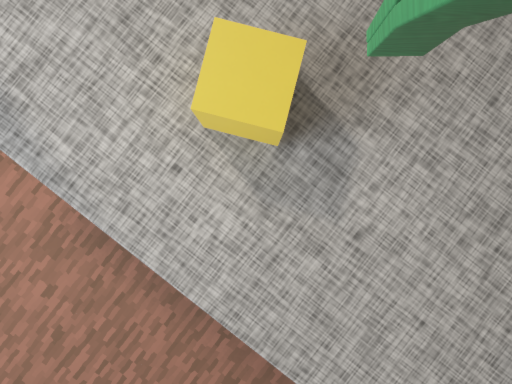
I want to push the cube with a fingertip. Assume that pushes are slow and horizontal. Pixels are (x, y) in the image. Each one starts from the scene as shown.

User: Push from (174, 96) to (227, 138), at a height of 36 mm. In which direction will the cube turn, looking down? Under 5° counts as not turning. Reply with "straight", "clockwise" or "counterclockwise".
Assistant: counterclockwise

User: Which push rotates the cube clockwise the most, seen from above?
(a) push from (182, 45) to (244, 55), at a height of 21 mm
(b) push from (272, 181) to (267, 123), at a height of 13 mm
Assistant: (a)

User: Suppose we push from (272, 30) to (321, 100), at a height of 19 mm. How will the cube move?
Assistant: It slides, and turns clockwise by about 35° (seen from above).

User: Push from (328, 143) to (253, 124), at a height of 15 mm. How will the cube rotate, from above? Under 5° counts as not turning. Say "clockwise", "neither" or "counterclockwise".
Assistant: clockwise

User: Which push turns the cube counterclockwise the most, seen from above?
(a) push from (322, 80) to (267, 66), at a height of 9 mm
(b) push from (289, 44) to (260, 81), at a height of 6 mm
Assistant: (a)
